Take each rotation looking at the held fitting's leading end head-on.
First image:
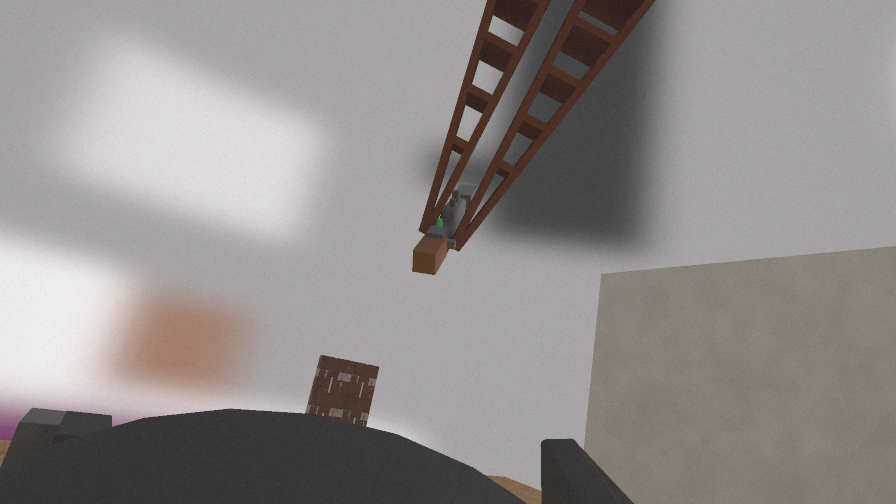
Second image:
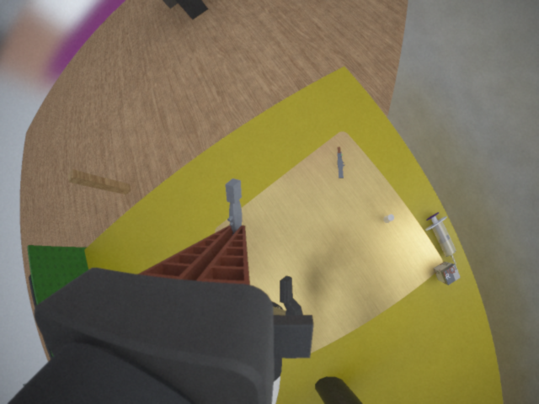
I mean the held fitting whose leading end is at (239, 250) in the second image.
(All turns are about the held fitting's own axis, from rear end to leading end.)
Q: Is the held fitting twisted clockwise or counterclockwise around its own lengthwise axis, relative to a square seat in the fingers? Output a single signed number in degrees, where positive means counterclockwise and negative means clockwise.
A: 22
